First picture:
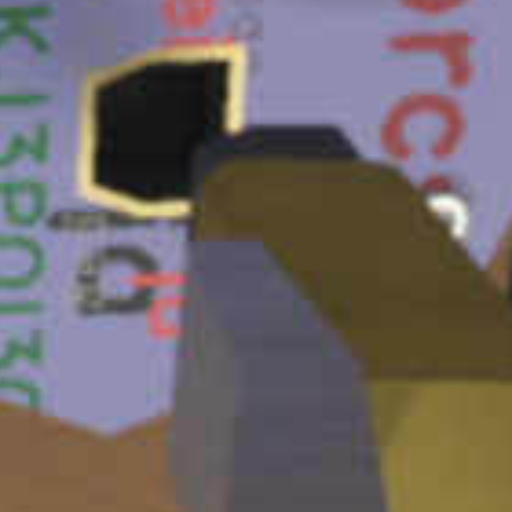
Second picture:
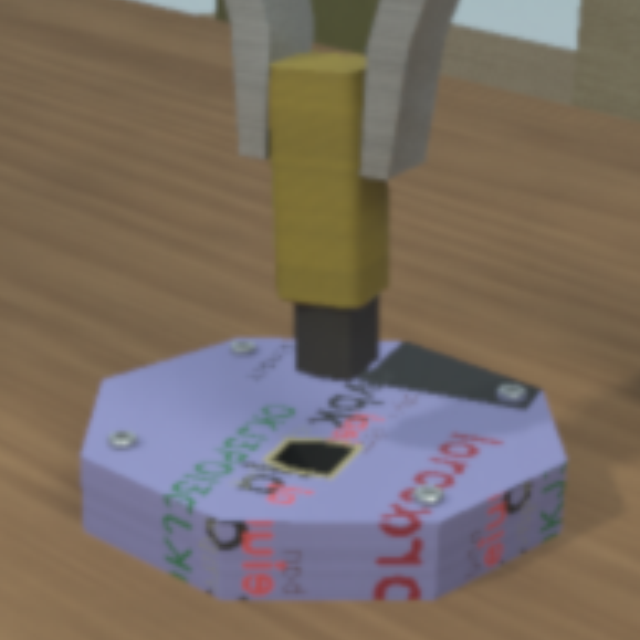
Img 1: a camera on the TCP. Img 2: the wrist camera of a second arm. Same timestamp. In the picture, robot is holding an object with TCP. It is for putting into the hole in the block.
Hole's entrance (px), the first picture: (160, 133)
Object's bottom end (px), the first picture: (258, 195)
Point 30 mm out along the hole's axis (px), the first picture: (251, 263)
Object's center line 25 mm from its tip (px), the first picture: (335, 322)
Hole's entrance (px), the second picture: (311, 455)
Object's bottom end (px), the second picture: (336, 367)
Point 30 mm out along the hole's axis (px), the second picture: (314, 289)
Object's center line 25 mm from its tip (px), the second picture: (332, 222)
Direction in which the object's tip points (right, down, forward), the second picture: [-0.02, 0.92, 0.39]
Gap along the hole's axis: 16.8 mm
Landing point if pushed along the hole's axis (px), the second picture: (333, 459)
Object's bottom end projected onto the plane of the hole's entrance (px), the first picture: (206, 128)
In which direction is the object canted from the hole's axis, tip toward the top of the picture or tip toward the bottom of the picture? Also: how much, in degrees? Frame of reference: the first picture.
0 deg
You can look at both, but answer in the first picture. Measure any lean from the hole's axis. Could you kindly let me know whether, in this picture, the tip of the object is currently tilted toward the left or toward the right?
The tip is tilted toward the right.
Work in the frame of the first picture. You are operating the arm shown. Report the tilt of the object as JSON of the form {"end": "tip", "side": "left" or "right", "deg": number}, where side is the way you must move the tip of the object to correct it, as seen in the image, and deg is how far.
{"end": "tip", "side": "left", "deg": 3}
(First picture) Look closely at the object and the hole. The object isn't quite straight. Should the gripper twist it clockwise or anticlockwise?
anticlockwise
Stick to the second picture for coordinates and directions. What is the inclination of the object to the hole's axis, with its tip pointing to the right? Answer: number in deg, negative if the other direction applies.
+3
